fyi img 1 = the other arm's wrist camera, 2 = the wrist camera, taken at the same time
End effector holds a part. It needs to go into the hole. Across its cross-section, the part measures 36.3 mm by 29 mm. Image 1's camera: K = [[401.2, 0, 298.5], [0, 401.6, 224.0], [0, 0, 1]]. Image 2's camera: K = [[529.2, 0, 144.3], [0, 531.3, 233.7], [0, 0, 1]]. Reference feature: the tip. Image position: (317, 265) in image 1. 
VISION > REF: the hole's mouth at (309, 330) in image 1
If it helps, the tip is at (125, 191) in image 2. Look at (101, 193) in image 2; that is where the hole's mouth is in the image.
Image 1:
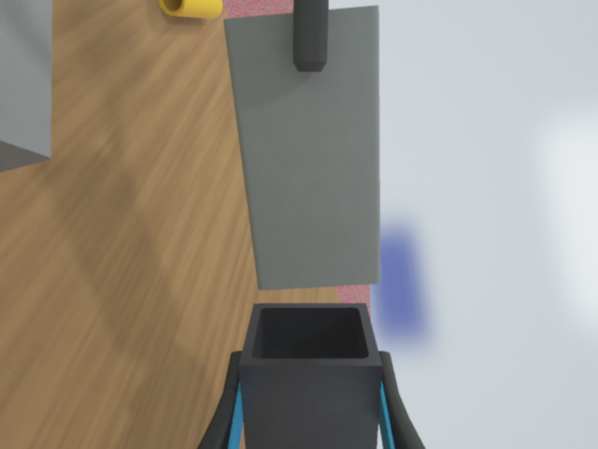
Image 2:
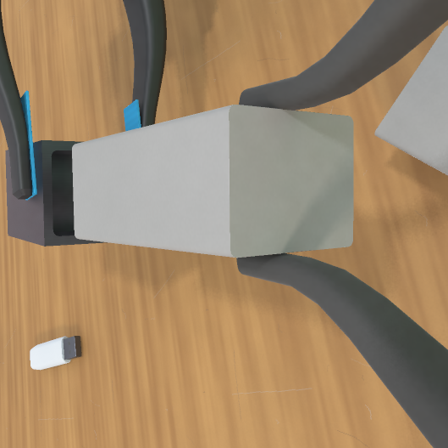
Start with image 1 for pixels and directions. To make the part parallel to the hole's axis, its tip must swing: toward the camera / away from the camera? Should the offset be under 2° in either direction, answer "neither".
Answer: neither
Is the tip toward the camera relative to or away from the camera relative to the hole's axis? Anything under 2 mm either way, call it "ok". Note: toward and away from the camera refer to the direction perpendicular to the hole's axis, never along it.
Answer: ok
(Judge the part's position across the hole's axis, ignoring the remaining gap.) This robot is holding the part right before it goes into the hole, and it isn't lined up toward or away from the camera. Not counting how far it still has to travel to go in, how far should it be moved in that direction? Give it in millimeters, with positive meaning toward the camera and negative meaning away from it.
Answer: -1 mm
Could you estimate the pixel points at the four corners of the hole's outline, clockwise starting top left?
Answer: (261, 307), (358, 307), (370, 358), (250, 358)
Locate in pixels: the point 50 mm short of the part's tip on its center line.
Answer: (307, 105)
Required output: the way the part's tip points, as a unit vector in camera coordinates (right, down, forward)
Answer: [0.08, 0.93, 0.36]
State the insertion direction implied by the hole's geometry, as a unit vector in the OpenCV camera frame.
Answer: [0.02, 0.94, 0.34]
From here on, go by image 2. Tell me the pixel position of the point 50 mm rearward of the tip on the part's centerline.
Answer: (227, 185)
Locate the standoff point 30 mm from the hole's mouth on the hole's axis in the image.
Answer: (139, 193)
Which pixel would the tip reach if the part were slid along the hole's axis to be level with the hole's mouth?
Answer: (94, 191)
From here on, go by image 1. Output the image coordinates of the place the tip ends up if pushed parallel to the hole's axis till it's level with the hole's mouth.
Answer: (317, 331)
